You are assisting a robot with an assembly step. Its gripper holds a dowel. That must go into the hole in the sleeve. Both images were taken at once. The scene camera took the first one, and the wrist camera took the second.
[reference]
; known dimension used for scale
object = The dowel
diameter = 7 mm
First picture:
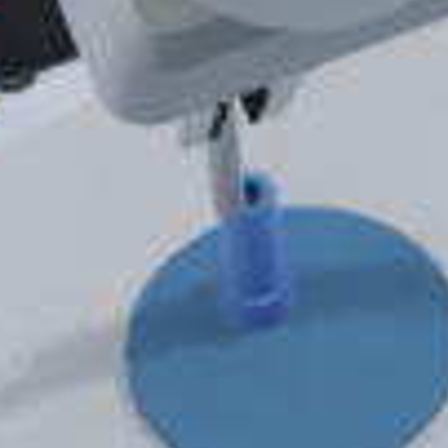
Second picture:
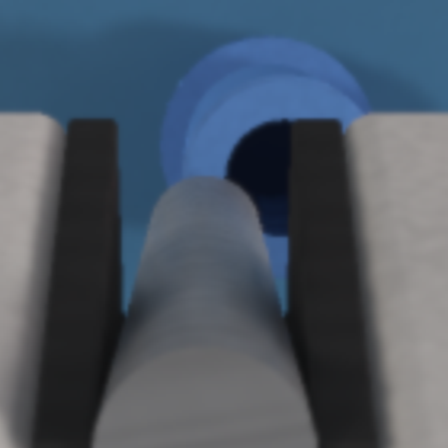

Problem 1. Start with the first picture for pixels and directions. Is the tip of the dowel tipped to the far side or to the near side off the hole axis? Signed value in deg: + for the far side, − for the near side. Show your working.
Tip at (229, 206)
20 mm back along its center line: (222, 144)
If it were straight, that would be at (222, 144)
The difference has a component of 0.0 px to the near side
At about 3.62 px/mm, that's 0.0 / 3.62 = 0.0 mm
Its back end leans asin(0.0 / 20) = 0° that way
=> 0

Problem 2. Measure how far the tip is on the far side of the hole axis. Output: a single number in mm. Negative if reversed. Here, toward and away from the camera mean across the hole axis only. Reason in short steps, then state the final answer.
Tip at (229, 206), hole at (246, 192)
Gap along the axis ≈ 1.4 mm
Pushed straight in, it lands at (230, 210)
Its miss has a component of 16.4 px to the near side
Scale that way ≈ 3.6 px/mm
Offset = 16.4 / 3.6 = 4.6 mm
=> -4.6
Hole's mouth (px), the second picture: (283, 178)
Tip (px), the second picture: (204, 230)
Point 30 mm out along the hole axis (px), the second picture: (309, 233)
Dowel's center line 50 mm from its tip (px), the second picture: (204, 386)
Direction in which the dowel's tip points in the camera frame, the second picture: [0.00, -0.18, 0.98]
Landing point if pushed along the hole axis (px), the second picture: (204, 228)
